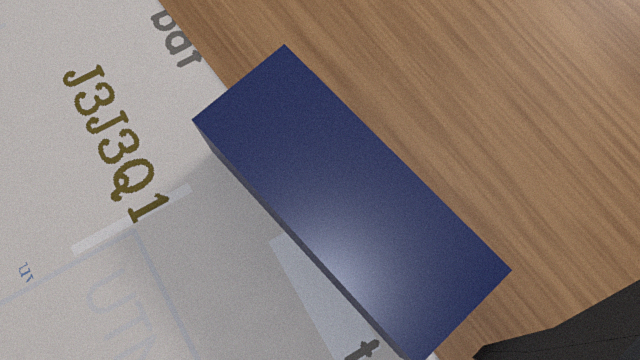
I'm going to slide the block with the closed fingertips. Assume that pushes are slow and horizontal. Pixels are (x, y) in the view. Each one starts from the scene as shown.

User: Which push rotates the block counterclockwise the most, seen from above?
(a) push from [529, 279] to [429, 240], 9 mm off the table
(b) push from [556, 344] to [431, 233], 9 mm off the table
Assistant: (b)
